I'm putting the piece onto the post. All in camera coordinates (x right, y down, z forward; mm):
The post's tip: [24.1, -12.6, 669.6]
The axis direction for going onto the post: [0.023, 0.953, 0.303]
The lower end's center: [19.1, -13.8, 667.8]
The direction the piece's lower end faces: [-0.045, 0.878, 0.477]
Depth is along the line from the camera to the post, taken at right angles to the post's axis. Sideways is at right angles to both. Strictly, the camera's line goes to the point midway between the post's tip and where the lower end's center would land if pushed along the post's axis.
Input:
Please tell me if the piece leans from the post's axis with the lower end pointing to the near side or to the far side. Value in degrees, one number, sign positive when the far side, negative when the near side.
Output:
+11

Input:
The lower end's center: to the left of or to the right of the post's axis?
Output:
left

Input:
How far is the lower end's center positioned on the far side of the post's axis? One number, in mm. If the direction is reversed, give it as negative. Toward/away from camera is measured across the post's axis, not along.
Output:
-1

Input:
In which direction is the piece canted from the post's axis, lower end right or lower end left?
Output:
left
